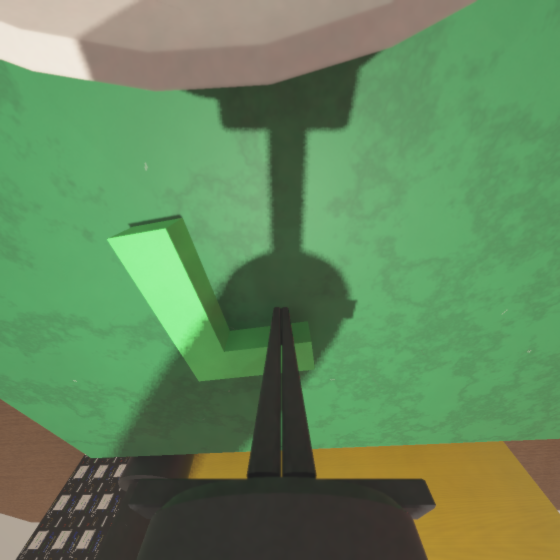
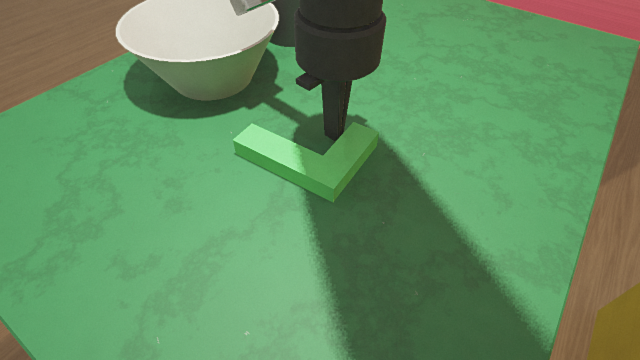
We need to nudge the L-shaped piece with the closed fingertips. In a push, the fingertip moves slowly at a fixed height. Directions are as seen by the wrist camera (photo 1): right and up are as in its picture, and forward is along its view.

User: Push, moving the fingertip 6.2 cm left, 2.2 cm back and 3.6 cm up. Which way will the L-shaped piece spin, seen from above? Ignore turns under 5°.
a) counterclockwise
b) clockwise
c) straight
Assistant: a

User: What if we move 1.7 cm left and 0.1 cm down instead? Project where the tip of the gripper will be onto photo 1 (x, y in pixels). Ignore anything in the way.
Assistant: (255, 318)

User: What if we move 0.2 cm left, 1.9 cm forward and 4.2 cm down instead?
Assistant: (277, 366)

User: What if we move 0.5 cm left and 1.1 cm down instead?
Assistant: (272, 332)

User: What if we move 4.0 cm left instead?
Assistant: (220, 316)
